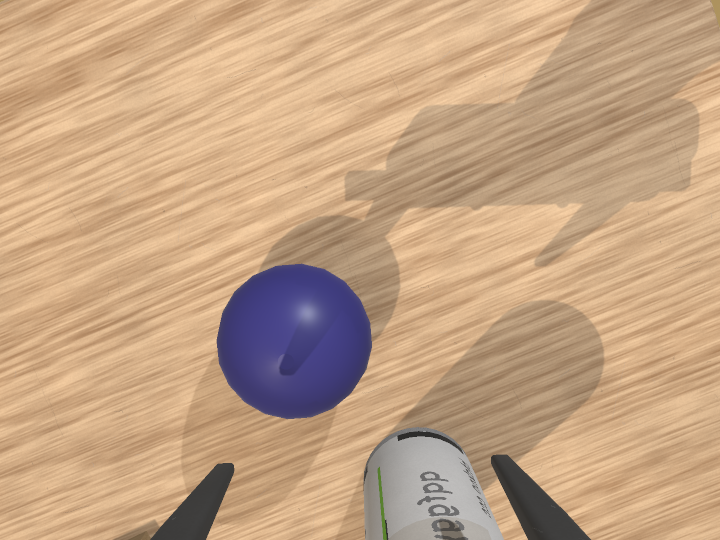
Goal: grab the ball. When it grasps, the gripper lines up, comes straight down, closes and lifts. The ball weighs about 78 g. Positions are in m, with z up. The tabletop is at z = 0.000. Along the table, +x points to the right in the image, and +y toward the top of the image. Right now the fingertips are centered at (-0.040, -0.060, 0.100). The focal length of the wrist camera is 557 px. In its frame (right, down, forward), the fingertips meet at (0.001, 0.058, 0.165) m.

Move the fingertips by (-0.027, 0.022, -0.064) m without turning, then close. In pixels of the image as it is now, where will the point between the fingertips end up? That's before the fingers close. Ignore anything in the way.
(295, 339)

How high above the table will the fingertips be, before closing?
0.036 m

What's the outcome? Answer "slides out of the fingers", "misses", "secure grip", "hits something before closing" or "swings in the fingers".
secure grip
